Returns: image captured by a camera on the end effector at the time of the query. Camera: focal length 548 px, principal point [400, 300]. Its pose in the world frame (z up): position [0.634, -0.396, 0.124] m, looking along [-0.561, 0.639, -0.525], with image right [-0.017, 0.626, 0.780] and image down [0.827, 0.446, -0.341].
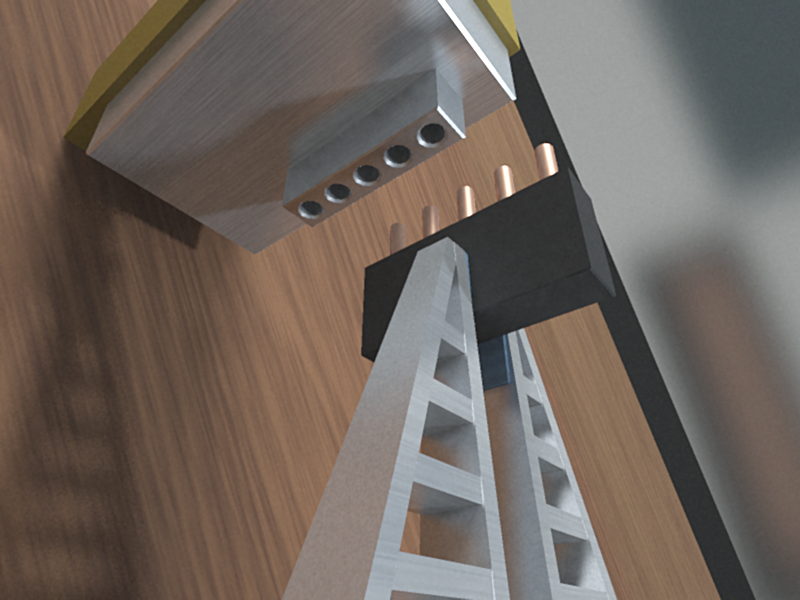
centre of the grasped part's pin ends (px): [464, 192]
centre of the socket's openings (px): [367, 175]
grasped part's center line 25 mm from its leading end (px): [474, 306]
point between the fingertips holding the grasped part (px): [467, 273]
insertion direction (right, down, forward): [0.00, -0.84, 0.54]
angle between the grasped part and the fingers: 0°
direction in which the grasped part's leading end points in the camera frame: [0.00, -0.84, 0.54]
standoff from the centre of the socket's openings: 7.8 mm
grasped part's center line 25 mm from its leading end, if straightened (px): [474, 306]
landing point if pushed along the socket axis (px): [462, 163]
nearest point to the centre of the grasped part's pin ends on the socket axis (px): [365, 204]

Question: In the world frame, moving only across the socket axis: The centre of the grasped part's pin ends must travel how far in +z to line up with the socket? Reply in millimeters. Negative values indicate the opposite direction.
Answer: -16.6

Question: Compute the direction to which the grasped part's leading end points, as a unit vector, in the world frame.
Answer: [-1.00, -0.03, 0.00]

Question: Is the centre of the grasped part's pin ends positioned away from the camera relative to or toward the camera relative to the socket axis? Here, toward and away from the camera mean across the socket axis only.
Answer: toward

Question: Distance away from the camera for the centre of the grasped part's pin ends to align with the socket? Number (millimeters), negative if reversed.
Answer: +2.7

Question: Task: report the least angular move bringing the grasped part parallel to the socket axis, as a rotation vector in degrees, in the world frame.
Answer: [0, 0, 0]

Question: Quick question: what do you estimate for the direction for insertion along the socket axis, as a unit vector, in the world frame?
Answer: [-1.00, -0.03, 0.00]

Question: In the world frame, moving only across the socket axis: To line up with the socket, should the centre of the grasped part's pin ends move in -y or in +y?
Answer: -y
